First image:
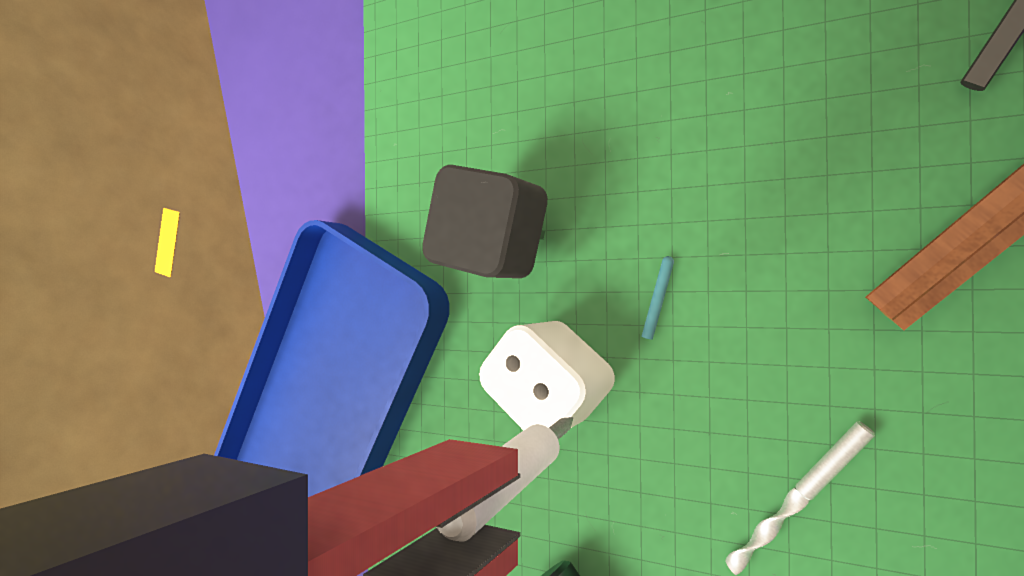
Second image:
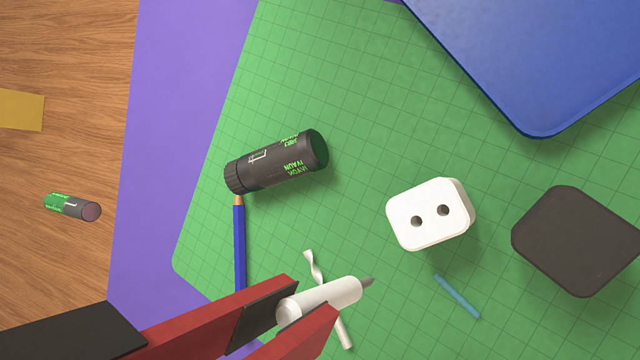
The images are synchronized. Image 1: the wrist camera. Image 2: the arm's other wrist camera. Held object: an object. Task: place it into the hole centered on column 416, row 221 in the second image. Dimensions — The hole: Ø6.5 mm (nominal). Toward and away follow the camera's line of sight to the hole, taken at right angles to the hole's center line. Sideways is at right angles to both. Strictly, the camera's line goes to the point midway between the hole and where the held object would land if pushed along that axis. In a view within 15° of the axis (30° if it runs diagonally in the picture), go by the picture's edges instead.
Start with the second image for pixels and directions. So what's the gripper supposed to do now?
Swing the object's back end 5° toward the bottom of the picture and 3° toward the viewer, pivoting on its tip. Move the object 13 mm toward the top of the picture and 23 mm toward the viewer. Then guide it straight in.
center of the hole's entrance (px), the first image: (540, 391)
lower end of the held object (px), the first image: (572, 418)
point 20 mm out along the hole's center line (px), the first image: (516, 400)
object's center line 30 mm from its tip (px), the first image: (528, 453)
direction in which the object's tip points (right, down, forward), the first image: [0.46, -0.11, 0.88]
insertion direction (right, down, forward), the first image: [0.46, 0.00, 0.89]
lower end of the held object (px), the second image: (374, 279)
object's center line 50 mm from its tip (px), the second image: (314, 304)
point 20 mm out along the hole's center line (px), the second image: (406, 225)
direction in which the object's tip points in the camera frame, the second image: [0.54, 0.05, 0.84]
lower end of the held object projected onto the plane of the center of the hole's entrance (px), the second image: (395, 263)
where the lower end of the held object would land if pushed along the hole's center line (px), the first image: (609, 398)

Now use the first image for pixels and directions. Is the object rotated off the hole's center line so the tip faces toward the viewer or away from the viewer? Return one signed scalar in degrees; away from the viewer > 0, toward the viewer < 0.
-3
